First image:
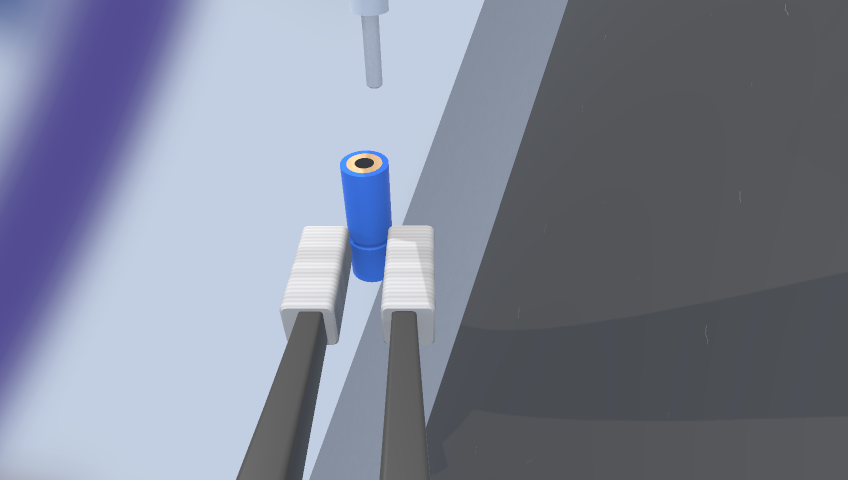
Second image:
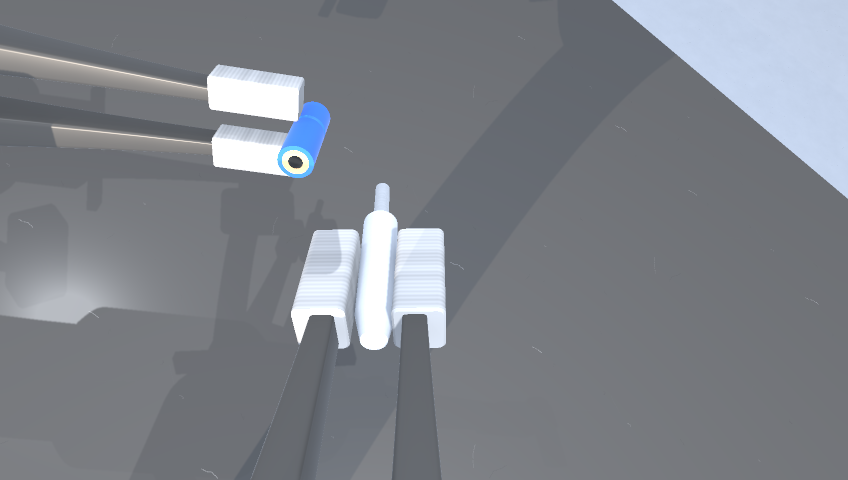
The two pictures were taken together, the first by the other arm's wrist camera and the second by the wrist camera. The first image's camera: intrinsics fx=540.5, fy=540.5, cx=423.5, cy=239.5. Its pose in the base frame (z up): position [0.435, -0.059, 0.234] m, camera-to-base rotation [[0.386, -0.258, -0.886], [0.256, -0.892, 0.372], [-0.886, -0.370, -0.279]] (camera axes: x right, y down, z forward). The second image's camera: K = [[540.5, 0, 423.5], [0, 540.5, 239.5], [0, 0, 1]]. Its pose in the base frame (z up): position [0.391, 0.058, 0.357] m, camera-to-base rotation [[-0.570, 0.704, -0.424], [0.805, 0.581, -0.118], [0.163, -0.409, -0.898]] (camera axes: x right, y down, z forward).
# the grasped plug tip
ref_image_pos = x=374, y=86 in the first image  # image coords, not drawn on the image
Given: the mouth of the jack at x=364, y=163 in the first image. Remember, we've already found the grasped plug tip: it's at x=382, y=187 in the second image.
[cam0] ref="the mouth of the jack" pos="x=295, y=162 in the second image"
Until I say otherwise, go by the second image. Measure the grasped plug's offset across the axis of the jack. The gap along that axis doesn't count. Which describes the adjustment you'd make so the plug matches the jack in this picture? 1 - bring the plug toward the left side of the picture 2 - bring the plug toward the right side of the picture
1
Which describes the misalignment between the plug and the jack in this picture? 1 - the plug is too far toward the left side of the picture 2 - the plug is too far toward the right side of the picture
2
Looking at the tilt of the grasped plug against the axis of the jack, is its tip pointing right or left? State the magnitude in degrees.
Left, 2 deg
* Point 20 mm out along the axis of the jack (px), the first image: x=356, y=75
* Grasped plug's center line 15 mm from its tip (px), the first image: x=370, y=23
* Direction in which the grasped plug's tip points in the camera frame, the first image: [0.01, 0.79, 0.62]
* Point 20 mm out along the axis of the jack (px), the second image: x=280, y=199
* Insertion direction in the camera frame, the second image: [0.01, -0.61, 0.80]
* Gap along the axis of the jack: 5.7 mm
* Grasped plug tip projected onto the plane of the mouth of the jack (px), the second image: x=384, y=177
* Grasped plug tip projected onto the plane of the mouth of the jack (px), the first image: x=376, y=107
